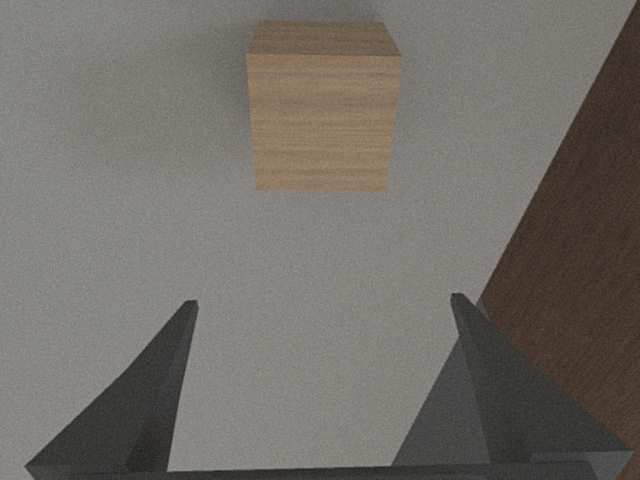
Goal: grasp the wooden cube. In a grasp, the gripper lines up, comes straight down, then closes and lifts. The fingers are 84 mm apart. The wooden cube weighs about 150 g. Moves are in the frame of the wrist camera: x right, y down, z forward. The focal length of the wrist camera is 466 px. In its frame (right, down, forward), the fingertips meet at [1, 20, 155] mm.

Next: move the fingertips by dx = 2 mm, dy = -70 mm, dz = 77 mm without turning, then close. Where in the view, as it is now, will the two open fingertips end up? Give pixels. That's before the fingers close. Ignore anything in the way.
[242, 142] and [411, 138]

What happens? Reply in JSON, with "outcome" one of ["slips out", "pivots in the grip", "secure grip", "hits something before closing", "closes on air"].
{"outcome": "secure grip"}

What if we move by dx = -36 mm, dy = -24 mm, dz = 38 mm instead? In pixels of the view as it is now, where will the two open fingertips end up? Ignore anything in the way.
[134, 232] and [337, 227]

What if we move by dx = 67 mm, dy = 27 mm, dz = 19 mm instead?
[390, 370] and [617, 364]

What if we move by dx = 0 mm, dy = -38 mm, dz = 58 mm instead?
[231, 202] and [415, 197]

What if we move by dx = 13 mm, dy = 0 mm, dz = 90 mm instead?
[268, 280] and [427, 275]

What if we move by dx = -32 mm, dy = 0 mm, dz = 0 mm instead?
[102, 303] and [355, 296]

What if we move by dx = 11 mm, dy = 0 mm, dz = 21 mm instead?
[242, 296] and [464, 290]

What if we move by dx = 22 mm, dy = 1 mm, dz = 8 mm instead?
[266, 303] and [507, 296]

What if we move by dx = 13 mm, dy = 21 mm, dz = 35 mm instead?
[251, 342] and [457, 336]
